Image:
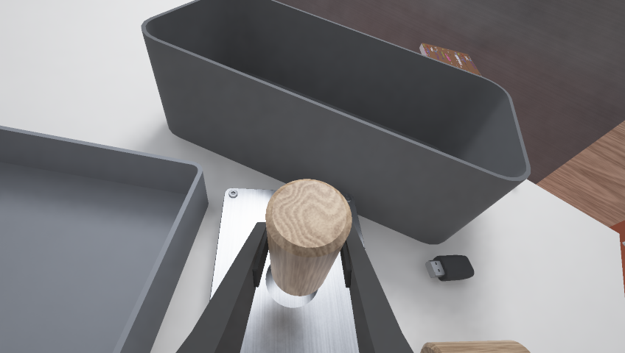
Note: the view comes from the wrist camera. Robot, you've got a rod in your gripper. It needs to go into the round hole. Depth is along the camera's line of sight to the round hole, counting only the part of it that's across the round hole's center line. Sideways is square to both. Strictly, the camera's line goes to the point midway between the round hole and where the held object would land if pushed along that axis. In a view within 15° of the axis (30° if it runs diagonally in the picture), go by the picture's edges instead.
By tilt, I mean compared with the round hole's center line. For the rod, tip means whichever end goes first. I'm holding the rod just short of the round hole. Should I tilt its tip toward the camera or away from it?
Toward the camera.

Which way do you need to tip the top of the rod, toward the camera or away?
away

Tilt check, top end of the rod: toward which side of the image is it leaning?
Left

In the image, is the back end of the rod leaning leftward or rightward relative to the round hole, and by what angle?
Leftward, 4°

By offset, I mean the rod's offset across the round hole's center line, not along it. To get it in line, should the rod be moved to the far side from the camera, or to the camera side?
To the far side from the camera, 3.5 mm.

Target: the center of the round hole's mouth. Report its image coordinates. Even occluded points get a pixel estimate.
(293, 278)

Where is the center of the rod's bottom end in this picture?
(299, 267)

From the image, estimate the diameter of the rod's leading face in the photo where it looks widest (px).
47 px

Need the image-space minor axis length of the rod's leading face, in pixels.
47 px

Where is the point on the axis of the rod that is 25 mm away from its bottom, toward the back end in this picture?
(302, 248)

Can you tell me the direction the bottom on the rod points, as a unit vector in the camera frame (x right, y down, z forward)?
[-0.09, 0.57, 0.82]

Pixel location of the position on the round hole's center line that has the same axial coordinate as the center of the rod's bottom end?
(300, 260)

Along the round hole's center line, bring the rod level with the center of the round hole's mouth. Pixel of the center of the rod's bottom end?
(291, 284)
